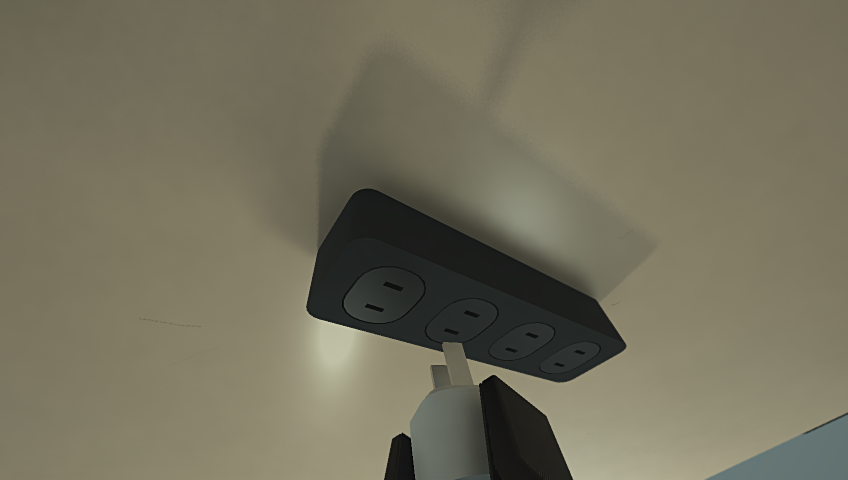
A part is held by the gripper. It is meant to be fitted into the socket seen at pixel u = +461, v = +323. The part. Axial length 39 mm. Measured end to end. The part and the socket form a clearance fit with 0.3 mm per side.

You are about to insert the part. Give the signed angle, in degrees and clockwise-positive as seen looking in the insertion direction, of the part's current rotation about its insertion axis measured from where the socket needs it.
-17°

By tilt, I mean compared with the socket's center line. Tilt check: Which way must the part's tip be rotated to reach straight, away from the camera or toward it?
The tip must be rotated 3° toward the camera.

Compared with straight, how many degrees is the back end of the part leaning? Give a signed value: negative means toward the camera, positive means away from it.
-3°

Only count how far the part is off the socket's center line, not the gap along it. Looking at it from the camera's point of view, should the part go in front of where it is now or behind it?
behind

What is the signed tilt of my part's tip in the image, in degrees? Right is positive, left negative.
-3°

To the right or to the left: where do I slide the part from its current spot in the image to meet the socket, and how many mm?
To the right, 8.1 mm

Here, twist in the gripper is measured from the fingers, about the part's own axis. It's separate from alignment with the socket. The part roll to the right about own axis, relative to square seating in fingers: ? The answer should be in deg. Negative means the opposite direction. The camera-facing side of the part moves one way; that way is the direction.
-27

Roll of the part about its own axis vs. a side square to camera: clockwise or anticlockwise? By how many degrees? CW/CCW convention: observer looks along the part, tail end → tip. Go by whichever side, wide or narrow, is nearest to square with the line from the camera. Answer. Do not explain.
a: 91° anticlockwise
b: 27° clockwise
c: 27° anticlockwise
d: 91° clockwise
b
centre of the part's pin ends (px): x=444, y=354
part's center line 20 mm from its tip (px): x=459, y=417
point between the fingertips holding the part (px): x=465, y=428
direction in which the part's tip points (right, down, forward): [-0.16, -0.60, 0.79]
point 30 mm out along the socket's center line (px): x=480, y=403
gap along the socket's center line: 16.7 mm
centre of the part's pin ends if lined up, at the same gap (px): x=471, y=363
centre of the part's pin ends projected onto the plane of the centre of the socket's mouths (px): x=437, y=313
